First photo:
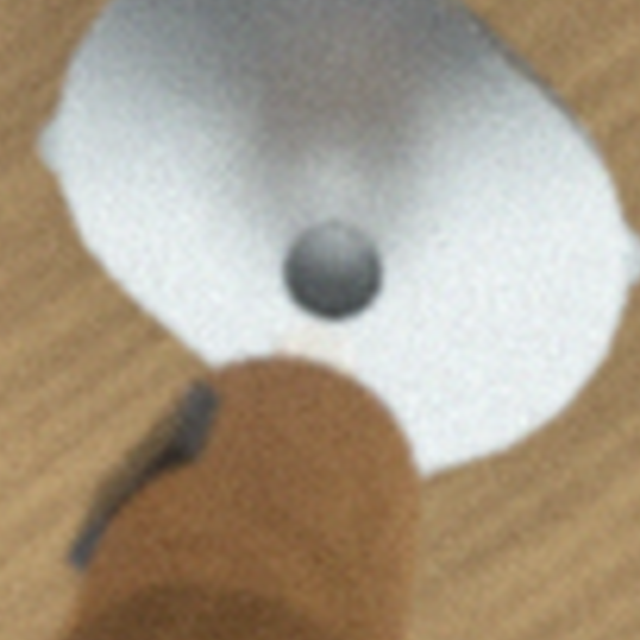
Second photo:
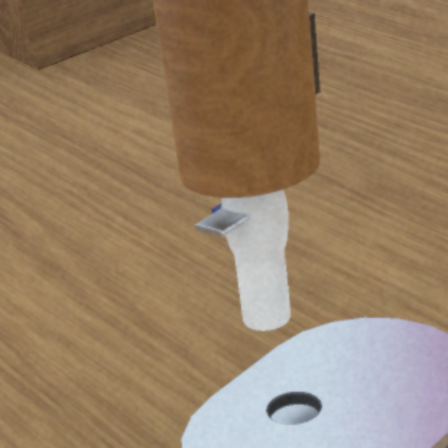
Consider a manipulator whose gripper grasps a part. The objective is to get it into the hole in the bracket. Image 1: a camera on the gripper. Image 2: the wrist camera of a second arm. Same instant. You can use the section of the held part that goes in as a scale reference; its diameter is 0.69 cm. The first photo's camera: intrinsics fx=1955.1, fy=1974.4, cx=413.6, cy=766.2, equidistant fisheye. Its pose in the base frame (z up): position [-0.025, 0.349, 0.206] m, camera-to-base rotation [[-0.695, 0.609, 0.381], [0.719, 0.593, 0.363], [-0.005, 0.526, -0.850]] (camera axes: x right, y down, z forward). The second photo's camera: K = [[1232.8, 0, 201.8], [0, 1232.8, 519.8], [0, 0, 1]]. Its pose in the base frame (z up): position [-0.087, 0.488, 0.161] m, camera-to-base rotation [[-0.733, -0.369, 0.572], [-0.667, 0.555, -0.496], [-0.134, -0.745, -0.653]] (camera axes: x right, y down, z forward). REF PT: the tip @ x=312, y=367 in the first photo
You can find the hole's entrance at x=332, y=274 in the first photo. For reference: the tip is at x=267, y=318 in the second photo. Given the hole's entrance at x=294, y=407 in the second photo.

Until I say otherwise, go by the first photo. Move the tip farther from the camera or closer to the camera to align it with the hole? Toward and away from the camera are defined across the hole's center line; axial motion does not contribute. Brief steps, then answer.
The first photo: tip at x=312, y=367, hole at x=332, y=274
The second photo: tip at x=267, y=318, hole at x=294, y=407
Let g be the gap along the axis, d the offset away from the first photo's camera, and s the offset to the right in the first photo
s ≈ -0.5 mm
In the first photo it looks 7.2 mm out along the axis: 0.3 g + 0.95 d = 7.2
In the second photo it looks 13.1 mm out along the axis: 0.81 g + 0.08 d - 0.59 s = 13.1
Solving: g = 15.5 mm, d = 2.7 mm
So: Closer
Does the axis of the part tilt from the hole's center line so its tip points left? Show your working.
Tip at x=312, y=367
30 mm back along its center line: x=266, y=533
If it were straight, that would be at x=288, y=535
The difference has a component of 21.2 px left
At about 16.06 px/mm, that's 21.2 / 16.06 = 1.3 mm
Its tail end leans asin(1.3 / 30) = 2° that way, so its tip points right
So: No
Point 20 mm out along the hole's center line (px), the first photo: x=321, y=356
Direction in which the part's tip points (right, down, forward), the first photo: [0.05, -0.52, 0.85]
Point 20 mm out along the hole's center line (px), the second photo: x=281, y=293
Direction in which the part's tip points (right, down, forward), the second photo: [0.13, 0.77, 0.62]
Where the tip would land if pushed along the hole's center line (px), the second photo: x=277, y=406
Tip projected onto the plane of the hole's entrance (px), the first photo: x=322, y=302
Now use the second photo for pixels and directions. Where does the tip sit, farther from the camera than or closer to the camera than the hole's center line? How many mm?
Farther, 0.9 mm
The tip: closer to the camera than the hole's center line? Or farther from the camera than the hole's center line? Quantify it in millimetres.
Farther, 0.9 mm
